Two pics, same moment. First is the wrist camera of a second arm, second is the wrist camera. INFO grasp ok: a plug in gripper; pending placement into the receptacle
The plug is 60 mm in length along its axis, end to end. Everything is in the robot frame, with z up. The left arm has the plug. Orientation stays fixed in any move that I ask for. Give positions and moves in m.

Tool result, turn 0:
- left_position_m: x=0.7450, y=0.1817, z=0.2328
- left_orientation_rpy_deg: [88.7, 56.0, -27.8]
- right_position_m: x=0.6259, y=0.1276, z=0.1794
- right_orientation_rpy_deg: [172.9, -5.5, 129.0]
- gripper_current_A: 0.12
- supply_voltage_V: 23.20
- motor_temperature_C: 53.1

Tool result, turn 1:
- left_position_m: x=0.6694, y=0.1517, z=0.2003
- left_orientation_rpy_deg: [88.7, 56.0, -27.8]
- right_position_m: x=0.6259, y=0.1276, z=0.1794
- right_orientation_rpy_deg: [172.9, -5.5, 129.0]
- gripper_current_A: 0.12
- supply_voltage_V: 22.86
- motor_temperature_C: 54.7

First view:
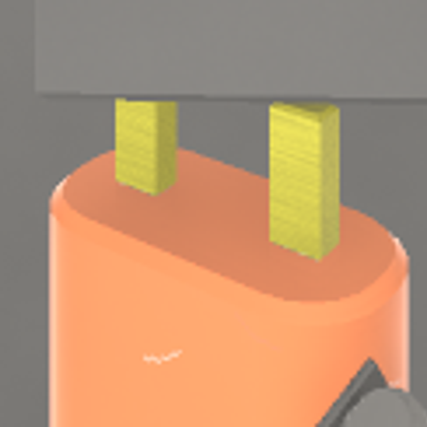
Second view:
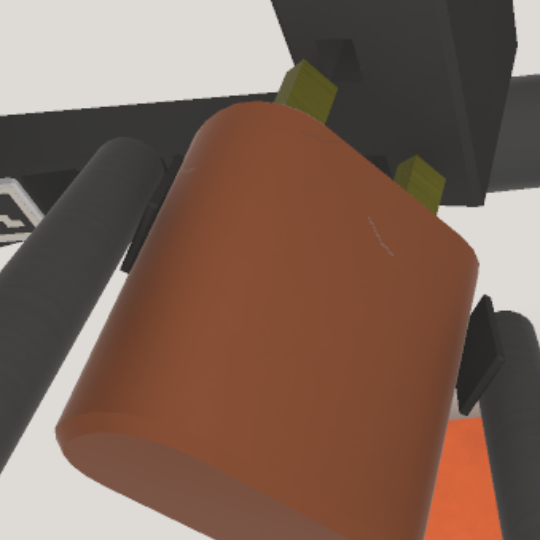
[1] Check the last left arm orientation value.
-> [88.7, 56.0, -27.8]
